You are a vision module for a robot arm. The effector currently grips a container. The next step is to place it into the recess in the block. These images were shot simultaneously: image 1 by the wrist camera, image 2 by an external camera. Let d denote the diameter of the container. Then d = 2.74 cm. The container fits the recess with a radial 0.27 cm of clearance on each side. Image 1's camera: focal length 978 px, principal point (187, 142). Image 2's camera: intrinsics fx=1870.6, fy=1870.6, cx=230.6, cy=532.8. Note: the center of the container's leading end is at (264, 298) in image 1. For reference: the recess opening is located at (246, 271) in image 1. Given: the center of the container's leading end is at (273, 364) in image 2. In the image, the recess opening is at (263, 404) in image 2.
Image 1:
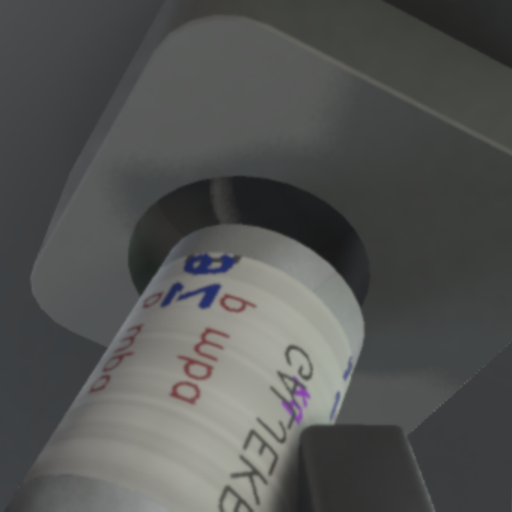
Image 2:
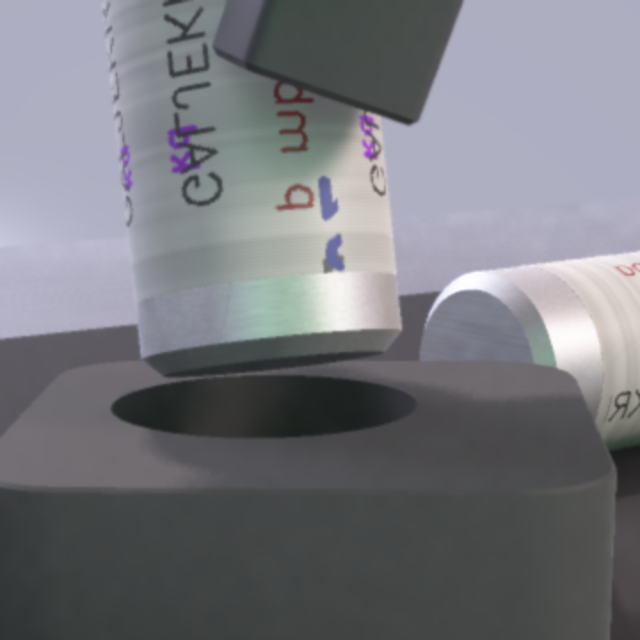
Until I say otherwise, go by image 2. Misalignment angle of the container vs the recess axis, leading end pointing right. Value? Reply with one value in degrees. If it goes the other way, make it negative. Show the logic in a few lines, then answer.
Leading end at (273, 364)
20 mm back along its center line: (253, 173)
If it were straight, that would be at (271, 171)
The difference has a component of 18.4 px left
At about 9.69 px/mm, that's 18.4 / 9.69 = 1.9 mm
Its tail end leans asin(1.9 / 20) = 5° that way, so its leading end points right
Answer: +5

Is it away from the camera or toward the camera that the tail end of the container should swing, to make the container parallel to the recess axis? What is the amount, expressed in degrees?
toward, 14 degrees

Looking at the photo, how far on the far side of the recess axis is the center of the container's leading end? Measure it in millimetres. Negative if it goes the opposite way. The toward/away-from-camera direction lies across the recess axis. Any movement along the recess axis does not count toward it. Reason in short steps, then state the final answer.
Image 2: leading end at (273, 364), recess at (263, 404)
Image 1: leading end at (264, 298), recess at (246, 271)
Let g be the gap along the axis, d the offset away from image 2's camera, and s the offset to the right in image 2
s ≈ 1.1 mm
In image 2 it looks 4.1 mm out along the axis: 0.98 g + 0.21 d = 4.1
In image 1 it looks 2.8 mm across the axis (right is positive): -0.95 d + 0.32 s = 2.8
Solving: g = 4.7 mm, d = -2.6 mm
Answer: -2.6

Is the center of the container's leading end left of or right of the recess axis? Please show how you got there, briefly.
Leading end at (273, 364), recess at (263, 404)
Gap along the axis ≈ 4.8 mm
Pushed straight in, it lands at (273, 409)
Its miss has a component of 10.1 px right
Scale that way ≈ 9.42 px/mm
Offset = 10.1 / 9.42 = 1.1 mm
Answer: right

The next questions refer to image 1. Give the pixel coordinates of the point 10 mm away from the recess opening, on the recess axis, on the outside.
(239, 325)

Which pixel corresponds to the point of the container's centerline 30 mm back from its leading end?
(173, 482)

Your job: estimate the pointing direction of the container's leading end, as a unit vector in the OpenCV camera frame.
[0.39, -0.54, 0.74]

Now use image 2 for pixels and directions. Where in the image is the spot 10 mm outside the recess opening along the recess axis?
(262, 311)

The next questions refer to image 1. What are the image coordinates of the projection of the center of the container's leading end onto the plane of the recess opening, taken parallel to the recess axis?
(267, 273)
